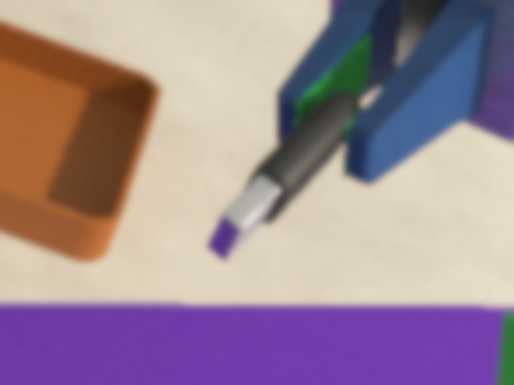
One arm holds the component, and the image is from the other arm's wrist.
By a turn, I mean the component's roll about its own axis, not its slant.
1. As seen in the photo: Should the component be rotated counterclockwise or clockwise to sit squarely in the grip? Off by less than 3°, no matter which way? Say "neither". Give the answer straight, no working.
Counterclockwise
